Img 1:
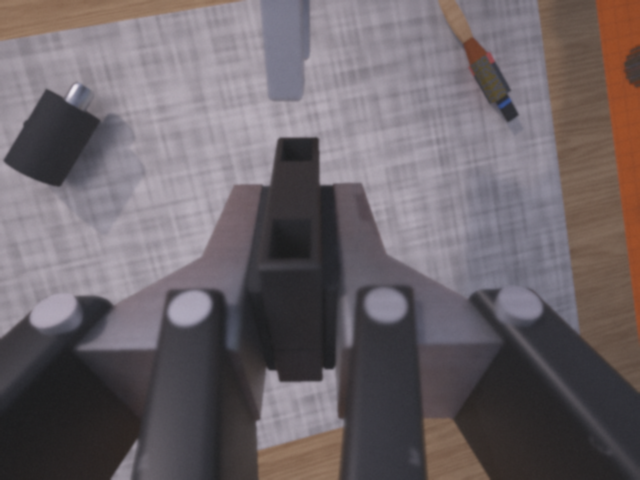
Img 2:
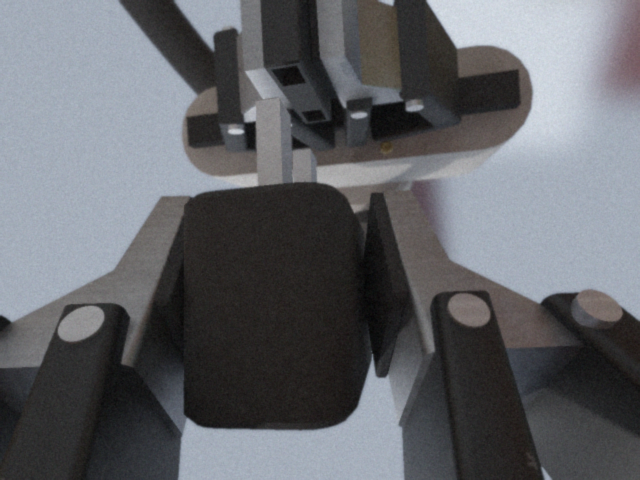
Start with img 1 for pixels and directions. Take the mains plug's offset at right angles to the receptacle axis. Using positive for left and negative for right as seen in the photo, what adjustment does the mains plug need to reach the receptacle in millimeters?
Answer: +1 mm
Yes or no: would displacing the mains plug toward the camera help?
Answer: Yes
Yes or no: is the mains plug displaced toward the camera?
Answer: No
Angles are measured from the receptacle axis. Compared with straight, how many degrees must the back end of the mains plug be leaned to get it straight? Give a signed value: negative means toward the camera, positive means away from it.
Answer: -5°
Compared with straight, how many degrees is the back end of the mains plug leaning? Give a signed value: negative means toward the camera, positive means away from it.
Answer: +5°
